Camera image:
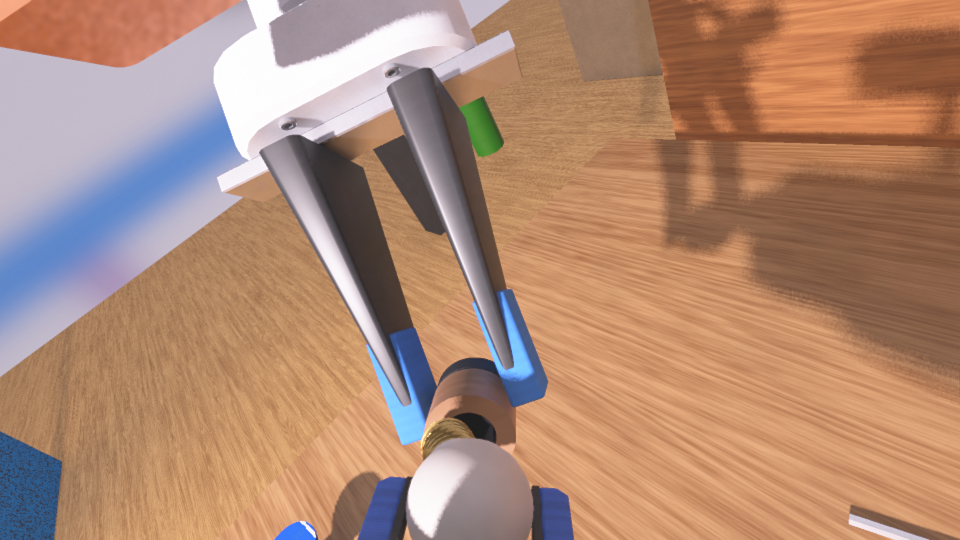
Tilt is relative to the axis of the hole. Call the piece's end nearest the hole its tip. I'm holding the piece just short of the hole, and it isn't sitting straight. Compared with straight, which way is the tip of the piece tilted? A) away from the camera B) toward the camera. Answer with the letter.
A
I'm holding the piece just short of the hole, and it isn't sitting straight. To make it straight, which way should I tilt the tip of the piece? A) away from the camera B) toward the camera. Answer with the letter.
B
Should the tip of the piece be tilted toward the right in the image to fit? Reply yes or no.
yes
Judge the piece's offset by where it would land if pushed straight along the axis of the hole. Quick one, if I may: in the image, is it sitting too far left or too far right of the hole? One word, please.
left
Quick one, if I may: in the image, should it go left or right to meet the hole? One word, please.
right
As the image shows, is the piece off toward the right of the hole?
No
